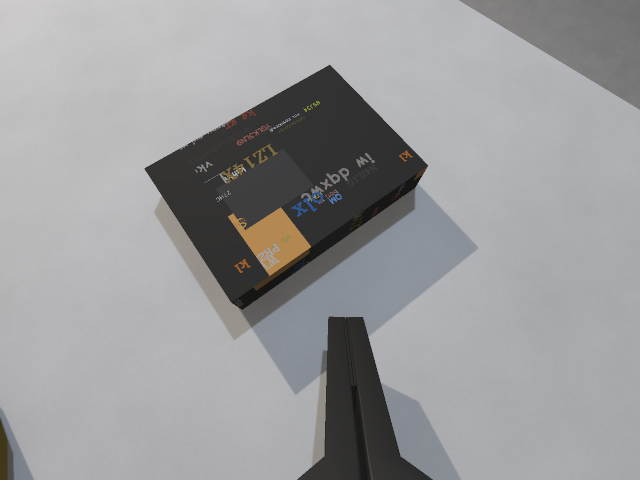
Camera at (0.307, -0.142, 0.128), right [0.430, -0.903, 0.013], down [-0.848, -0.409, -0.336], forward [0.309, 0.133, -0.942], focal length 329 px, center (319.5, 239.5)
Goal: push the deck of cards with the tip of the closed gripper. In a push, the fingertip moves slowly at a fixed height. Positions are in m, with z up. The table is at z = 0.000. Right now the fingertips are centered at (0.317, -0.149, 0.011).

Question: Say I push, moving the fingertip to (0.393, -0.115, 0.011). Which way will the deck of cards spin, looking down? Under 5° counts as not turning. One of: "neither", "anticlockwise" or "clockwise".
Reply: anticlockwise

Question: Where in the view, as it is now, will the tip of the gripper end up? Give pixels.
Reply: (345, 135)

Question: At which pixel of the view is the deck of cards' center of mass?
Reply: (289, 178)
